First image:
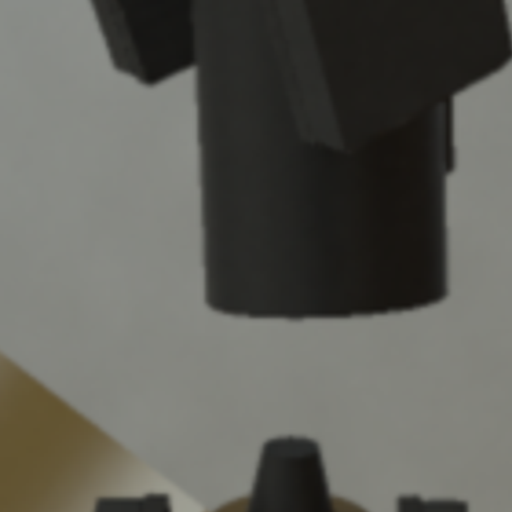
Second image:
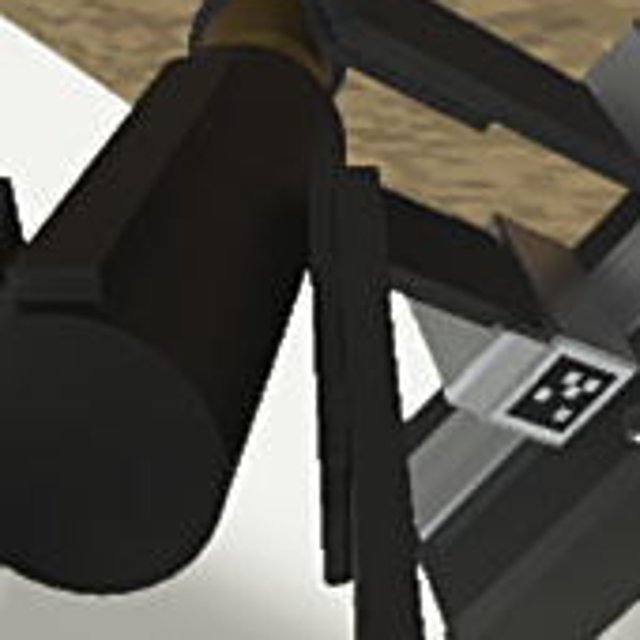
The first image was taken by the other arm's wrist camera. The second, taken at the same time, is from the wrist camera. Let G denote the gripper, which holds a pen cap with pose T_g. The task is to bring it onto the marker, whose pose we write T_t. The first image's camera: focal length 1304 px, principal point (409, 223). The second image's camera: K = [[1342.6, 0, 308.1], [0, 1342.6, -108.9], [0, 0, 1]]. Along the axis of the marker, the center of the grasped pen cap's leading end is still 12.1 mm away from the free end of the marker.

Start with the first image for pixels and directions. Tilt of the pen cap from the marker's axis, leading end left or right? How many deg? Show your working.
Leading end at (328, 299)
10 mm back along its center line: (323, 178)
If it were straight, that would be at (330, 179)
The difference has a component of 6.6 px left
At about 12.37 px/mm, that's 6.6 / 12.37 = 0.5 mm
Its rear end leans asin(0.5 / 10) = 3° that way, so its leading end points right
Answer: right, 3°

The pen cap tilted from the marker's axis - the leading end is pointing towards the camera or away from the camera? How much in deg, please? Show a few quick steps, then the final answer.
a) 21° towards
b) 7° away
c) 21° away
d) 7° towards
Leading end at (328, 299)
10 mm back along its center line: (323, 178)
If it were straight, that would be at (330, 179)
The difference has a component of 2.5 px away from the camera
At about 2.12 px/mm, that's 2.5 / 2.12 = 1.2 mm
Its rear end leans asin(1.2 / 10) = 7° that way, so its leading end points towards the camera
Answer: d

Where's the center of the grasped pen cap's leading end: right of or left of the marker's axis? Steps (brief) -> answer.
Leading end at (328, 299), marker at (291, 446)
Gap along the axis ≈ 12.1 mm
Pushed straight on, it lands at (325, 438)
Its miss has a component of 34.1 px right
Scale that way ≈ 12.04 px/mm
Offset = 34.1 / 12.04 = 2.8 mm
Answer: right

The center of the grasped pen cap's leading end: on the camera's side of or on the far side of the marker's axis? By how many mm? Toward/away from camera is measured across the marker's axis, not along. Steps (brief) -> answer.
The first image: leading end at (328, 299), marker at (291, 446)
The second image: leading end at (244, 139), marker at (254, 117)
Let g be the gap along the axis, d the offset away from the first image's camera, and s the offset to the right in the first image
s ≈ 2.8 mm
In the first image it looks 11.9 mm out along the axis: 0.93 g + 0.37 d - 0.01 s = 11.9
In the second image it looks -0.5 mm across the axis (right is positive): -0.93 d + 0.37 s = -0.5
Solving: g = 12.2 mm, d = 1.7 mm
Answer: far side, 1.7 mm
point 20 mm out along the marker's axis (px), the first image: (294, 208)
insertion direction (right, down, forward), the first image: [-0.03, 0.98, 0.20]
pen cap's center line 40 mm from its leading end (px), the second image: (112, 384)
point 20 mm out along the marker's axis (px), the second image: (235, 210)
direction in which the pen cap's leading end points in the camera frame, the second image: [0.18, -0.24, 0.95]
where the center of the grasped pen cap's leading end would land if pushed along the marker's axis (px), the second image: (255, 88)

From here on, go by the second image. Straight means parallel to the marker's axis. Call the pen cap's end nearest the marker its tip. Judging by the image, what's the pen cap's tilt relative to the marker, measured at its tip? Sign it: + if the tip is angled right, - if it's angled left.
8°

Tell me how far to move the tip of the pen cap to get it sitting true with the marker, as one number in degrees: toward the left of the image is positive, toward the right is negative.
8°
